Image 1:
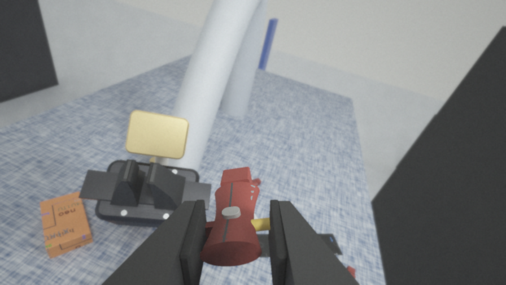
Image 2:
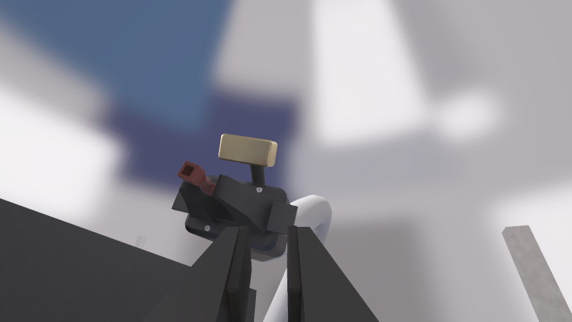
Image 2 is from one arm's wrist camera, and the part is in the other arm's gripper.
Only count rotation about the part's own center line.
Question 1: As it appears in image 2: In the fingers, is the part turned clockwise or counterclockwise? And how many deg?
Clockwise, 10 degrees
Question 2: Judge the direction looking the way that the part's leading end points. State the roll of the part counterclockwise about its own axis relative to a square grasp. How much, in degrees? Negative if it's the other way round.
10
